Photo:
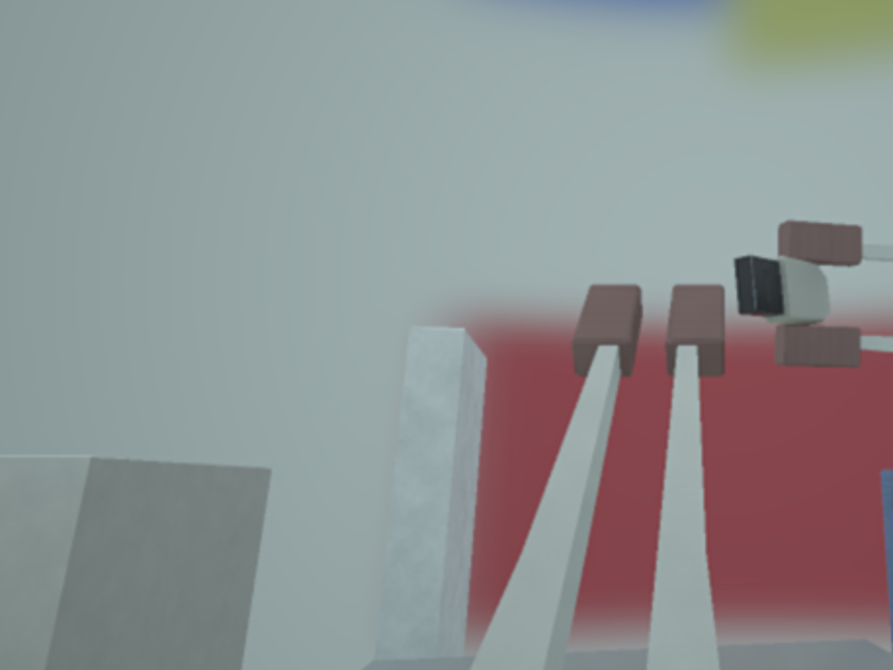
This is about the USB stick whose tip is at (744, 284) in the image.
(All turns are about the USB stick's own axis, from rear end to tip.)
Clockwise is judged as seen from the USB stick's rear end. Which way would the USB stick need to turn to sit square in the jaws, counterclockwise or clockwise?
counterclockwise
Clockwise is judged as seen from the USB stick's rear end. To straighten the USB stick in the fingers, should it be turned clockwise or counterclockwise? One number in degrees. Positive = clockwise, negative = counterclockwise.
-8
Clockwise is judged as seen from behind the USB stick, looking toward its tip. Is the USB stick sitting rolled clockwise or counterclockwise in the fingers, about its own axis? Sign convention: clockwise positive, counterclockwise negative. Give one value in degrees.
8
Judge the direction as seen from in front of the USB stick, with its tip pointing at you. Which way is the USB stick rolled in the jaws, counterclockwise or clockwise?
counterclockwise
